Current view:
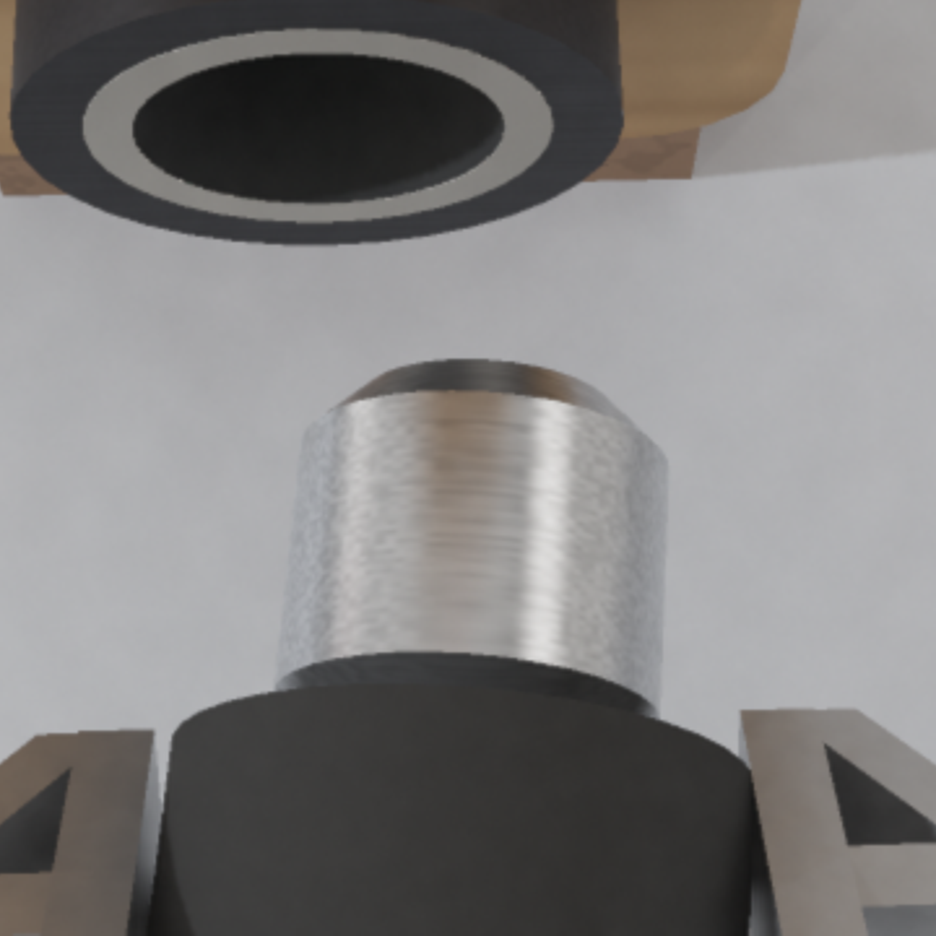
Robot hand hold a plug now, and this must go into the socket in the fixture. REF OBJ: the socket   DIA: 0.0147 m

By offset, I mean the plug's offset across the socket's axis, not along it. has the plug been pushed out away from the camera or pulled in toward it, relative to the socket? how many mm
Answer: pushed out away from the camera, 3.9 mm
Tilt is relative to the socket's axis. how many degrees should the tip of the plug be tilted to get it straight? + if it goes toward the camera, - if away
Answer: +2.9°
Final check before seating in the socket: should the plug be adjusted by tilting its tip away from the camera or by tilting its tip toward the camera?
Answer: It should be adjusted by tilting its tip 2.9° toward the camera.
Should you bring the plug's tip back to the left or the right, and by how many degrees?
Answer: The left, 5.7°
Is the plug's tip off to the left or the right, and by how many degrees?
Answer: The right, 5.7°
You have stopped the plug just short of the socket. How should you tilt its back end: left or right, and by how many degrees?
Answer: Right, 5.7°
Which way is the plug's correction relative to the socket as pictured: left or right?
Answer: Left
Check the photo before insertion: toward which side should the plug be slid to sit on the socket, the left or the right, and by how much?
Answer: The left, 6.5 mm
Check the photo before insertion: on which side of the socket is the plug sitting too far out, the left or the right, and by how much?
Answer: The right, 6.5 mm
